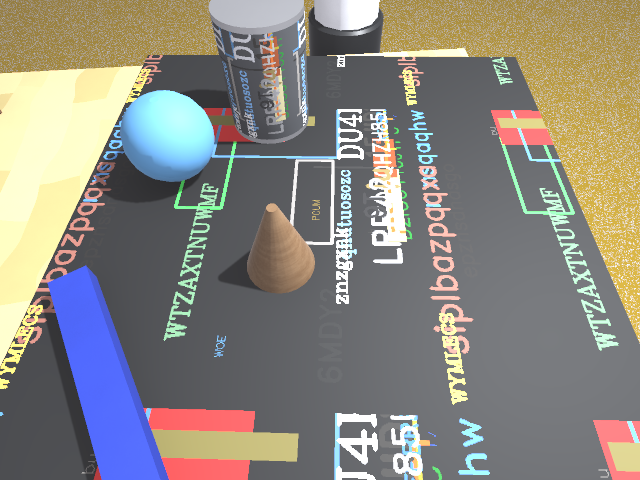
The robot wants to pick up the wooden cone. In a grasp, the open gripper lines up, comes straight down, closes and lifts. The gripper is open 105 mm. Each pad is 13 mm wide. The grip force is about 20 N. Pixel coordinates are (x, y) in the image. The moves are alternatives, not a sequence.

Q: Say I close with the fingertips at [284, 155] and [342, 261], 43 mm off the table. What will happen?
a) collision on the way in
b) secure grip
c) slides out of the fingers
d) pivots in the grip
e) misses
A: e

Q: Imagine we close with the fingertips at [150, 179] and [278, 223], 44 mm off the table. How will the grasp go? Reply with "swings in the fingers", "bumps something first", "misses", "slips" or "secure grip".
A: bumps something first

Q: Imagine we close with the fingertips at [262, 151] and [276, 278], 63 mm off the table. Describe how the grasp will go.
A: It's held firmly, and lifts cleanly.

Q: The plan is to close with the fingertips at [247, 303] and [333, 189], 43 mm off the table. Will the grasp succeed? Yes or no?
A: No

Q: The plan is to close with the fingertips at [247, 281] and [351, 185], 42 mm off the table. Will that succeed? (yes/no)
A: no

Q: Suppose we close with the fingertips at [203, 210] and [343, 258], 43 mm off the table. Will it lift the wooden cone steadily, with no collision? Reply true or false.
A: true
